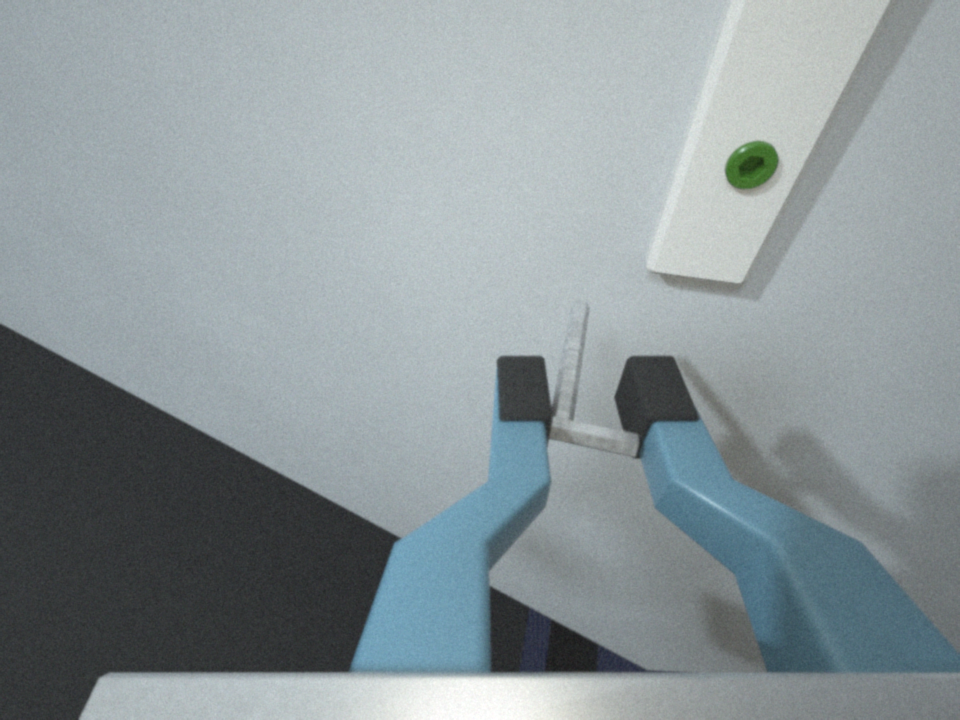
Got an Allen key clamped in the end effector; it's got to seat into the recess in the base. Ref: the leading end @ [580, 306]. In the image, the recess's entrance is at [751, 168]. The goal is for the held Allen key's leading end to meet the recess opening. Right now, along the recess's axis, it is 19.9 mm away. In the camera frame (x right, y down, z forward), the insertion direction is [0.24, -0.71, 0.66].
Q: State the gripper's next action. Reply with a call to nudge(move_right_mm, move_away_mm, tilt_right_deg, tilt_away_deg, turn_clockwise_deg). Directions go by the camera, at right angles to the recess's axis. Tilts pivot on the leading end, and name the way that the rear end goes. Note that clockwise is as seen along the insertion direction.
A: nudge(37.1, -17.1, 0, 3, 0)
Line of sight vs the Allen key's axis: 36 deg
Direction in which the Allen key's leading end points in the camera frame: [0.26, -0.67, 0.70]
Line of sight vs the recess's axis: 27 deg
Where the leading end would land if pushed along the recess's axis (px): [587, 259]
